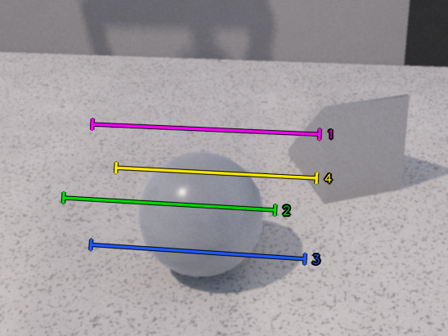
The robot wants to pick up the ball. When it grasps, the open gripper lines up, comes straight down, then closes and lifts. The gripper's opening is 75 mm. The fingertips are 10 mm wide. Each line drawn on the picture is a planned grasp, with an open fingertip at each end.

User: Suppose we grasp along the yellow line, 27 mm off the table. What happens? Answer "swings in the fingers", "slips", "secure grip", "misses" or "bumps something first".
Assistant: slips
